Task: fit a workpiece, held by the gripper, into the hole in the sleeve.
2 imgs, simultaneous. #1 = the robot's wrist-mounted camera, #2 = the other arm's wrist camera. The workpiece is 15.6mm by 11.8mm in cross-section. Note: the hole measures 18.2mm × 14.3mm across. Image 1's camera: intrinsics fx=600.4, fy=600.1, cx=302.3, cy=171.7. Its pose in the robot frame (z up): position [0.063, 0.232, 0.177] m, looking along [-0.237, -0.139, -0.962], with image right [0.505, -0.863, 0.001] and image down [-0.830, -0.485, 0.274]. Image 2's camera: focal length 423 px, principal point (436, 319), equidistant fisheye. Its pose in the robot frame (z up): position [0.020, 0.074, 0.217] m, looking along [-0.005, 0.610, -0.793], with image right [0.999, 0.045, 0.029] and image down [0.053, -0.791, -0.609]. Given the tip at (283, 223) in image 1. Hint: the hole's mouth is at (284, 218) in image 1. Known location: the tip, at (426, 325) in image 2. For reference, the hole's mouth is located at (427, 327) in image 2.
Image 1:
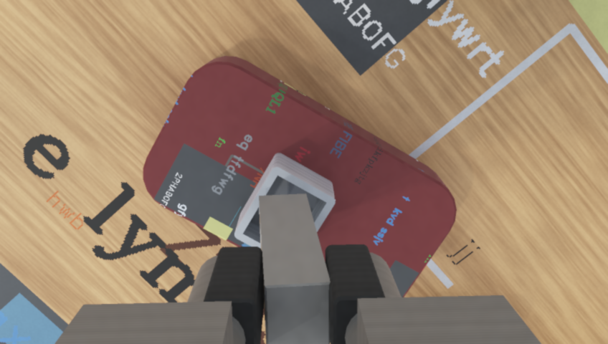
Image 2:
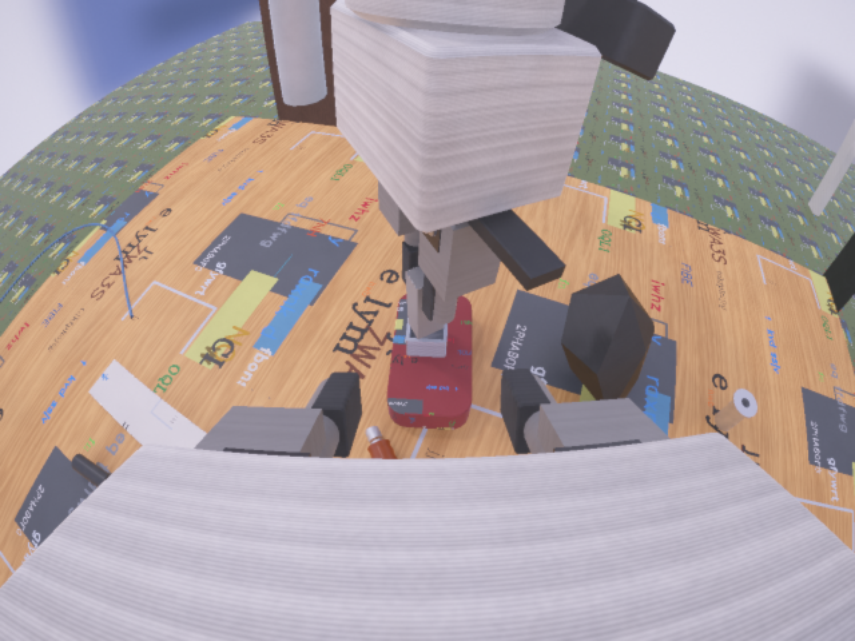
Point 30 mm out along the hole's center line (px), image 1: (280, 268)
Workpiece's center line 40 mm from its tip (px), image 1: (296, 307)
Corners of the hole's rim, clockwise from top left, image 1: (277, 175), (326, 202), (290, 259), (242, 233)
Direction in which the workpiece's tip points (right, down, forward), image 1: [-0.09, -0.32, 0.94]
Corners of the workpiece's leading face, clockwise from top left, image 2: (408, 323), (433, 311), (444, 328), (418, 340)
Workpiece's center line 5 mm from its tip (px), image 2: (426, 320)
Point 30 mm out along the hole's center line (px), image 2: (427, 291)
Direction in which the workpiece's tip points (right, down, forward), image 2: [-0.03, 0.52, 0.85]
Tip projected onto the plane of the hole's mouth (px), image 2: (426, 327)
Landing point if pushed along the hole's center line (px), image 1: (283, 220)
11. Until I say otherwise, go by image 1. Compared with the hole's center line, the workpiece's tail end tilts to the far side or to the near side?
Far side
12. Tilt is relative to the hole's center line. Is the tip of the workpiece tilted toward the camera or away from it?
toward
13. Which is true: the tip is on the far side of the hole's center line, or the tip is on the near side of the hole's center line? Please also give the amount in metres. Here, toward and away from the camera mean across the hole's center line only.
Far side, 0.0005 m
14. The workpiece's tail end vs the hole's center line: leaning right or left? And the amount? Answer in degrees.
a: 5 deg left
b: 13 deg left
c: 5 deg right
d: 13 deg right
c
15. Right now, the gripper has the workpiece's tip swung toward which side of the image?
Left
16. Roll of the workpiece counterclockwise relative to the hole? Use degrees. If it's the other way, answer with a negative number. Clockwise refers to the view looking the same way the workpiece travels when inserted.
+31
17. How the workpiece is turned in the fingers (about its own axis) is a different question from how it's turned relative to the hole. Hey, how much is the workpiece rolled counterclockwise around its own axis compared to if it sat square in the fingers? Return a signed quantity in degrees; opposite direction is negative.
0
